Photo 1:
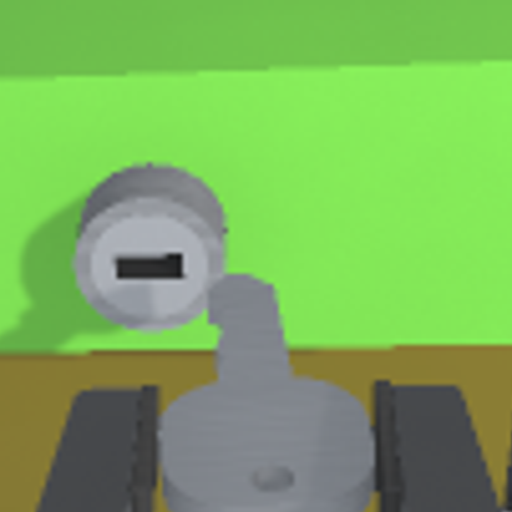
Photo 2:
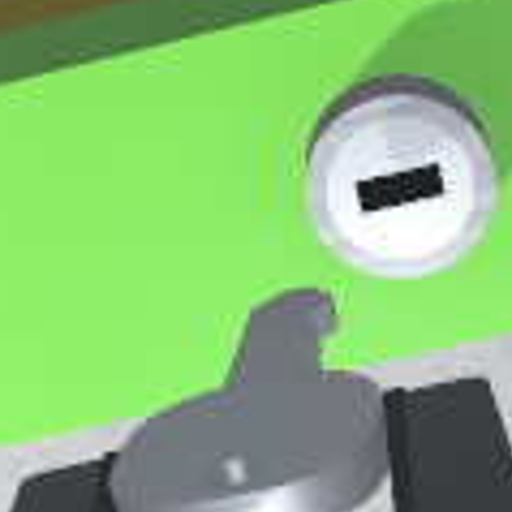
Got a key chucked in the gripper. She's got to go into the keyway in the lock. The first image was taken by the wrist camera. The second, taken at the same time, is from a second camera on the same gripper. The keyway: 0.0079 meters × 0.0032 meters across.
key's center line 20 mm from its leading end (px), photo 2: [271, 398]
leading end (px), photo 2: [301, 303]
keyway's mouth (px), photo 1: [149, 267]
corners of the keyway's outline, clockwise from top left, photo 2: [354, 182], [438, 162], [446, 194], [362, 214]
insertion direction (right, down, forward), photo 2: [0.04, -0.35, 0.94]
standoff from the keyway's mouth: 0.0117 m
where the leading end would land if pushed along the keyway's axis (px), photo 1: [237, 229]
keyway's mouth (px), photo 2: [400, 188]
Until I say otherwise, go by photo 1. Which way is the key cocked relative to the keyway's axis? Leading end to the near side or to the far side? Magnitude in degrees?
far side, 1 degree
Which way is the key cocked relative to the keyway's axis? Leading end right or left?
left
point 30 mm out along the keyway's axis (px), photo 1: [133, 421]
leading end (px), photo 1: [236, 285]
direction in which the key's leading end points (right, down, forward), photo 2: [0.14, -0.38, 0.91]
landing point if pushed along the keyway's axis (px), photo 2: [303, 259]
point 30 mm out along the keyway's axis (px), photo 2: [411, 301]
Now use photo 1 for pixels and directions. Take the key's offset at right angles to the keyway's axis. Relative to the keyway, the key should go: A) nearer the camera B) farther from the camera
B
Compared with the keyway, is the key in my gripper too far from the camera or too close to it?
It's too close to the camera.
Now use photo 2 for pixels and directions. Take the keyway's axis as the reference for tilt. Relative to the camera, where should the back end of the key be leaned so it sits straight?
Toward the camera
